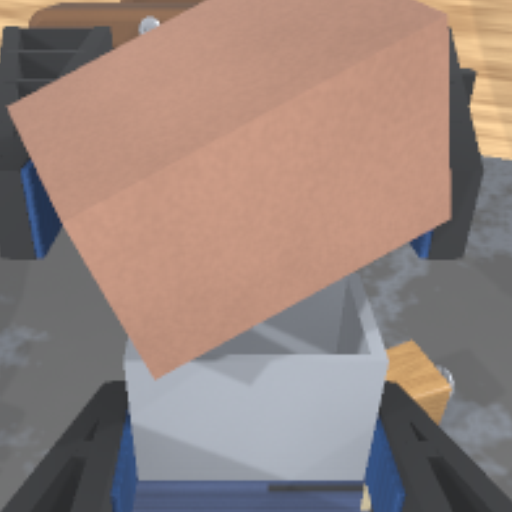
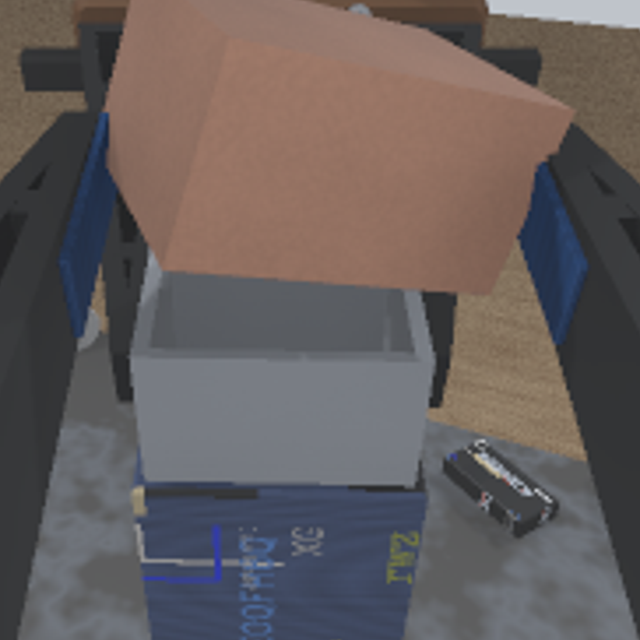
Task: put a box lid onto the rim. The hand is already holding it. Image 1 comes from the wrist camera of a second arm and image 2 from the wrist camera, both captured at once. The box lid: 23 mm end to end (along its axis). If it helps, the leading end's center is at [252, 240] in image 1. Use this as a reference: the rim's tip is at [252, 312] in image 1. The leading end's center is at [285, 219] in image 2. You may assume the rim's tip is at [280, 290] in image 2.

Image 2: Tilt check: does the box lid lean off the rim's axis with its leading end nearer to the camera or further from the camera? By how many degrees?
13° nearer

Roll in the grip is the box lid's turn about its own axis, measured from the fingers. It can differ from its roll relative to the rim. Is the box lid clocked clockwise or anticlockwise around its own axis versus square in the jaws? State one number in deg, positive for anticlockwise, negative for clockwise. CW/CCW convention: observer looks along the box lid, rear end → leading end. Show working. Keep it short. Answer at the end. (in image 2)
Across its leading end, its midline runs from [123, 201] to [421, 234]
Square in the fingers, that would run from [120, 172] to [445, 265]
So it's rolled about 23° anticlockwise
Final answer: 23

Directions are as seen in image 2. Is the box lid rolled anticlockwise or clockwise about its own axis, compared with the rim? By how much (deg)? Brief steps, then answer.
Across its leading end, its midline runs from [123, 201] to [421, 234]
Matched to the rim, that would run from [119, 173] to [444, 263]
So it's rolled about 22° anticlockwise
Final answer: 22° anticlockwise

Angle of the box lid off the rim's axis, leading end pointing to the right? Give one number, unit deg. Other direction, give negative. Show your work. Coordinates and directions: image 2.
Leading end at [285, 219]
20 mm back along its center line: [340, 60]
If it were straight, that would be at [288, 66]
The difference has a component of 53.0 px to the right
At about 9.27 px/mm, that's 53.0 / 9.27 = 5.7 mm
Its rear end leans asin(5.7 / 20) = 17° that way, so its leading end points to the left
Final answer: -17
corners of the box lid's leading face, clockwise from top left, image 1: [92, 256], [329, 128], [450, 220], [155, 381]
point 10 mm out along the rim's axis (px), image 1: [255, 248]
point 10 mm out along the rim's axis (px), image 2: [281, 226]
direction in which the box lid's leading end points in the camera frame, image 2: [-0.28, 0.89, 0.37]
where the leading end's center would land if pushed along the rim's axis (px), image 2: [283, 290]
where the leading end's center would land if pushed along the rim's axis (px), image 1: [249, 312]
